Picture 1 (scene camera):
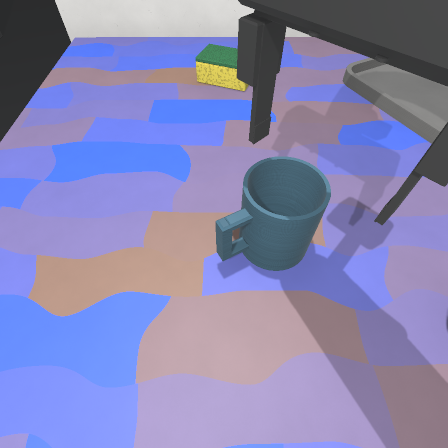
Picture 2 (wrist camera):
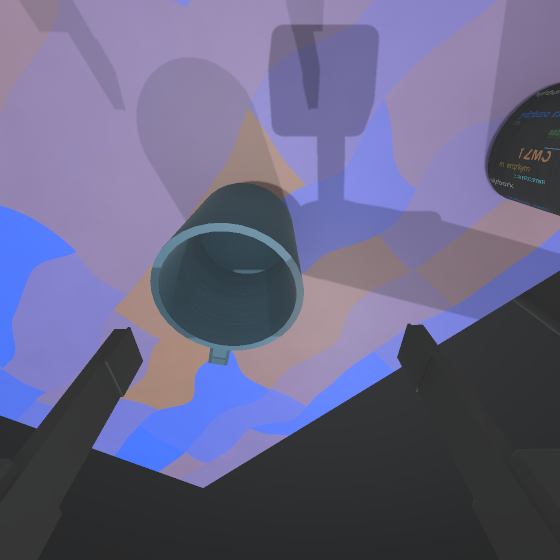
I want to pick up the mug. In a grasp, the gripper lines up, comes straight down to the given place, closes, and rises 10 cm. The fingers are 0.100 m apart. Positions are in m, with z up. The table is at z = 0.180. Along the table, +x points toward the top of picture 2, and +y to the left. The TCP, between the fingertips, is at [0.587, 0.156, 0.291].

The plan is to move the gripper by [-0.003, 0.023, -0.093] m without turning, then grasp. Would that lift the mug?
Yes.

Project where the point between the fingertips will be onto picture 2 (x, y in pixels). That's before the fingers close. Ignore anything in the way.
[239, 249]

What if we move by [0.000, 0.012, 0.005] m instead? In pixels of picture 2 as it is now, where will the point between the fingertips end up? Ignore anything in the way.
[236, 352]

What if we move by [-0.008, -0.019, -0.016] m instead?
[314, 328]
